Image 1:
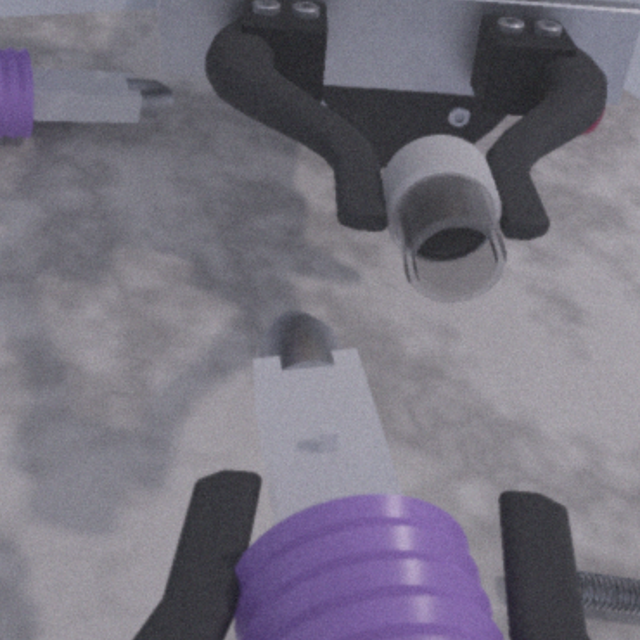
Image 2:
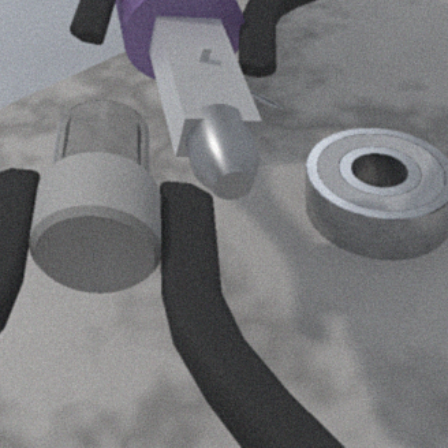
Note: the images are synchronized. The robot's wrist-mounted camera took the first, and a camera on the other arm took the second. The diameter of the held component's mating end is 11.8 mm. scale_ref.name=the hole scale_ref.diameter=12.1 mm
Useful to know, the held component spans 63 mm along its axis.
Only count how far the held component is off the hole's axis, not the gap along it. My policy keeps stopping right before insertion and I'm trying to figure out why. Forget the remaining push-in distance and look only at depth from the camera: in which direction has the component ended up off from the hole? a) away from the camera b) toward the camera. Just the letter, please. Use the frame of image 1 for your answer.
a

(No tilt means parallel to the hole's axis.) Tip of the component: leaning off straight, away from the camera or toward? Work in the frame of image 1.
Toward

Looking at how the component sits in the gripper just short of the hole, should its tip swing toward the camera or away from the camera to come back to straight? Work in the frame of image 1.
Its tip should swing 1.9° away from the camera.

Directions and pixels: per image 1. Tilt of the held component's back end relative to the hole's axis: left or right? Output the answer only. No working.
Right

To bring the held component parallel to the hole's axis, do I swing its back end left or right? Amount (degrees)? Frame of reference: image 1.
Left, 8.2 deg

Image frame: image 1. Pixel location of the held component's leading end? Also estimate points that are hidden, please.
(293, 328)

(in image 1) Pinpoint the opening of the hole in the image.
(455, 263)

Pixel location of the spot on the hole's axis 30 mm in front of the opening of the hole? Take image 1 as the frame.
(491, 404)

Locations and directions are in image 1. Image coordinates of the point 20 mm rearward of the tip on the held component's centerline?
(315, 423)

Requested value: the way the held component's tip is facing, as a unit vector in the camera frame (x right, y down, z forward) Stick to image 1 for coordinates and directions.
[-0.18, -0.59, 0.79]

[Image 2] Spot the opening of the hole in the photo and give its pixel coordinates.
(103, 133)

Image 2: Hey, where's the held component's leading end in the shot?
(233, 186)

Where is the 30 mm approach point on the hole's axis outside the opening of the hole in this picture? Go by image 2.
(110, 27)

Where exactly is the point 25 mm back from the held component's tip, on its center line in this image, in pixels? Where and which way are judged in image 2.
(202, 91)

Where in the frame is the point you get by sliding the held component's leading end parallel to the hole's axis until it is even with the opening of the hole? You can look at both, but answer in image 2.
(234, 195)

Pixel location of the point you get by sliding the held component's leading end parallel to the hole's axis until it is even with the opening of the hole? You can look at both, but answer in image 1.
(293, 319)
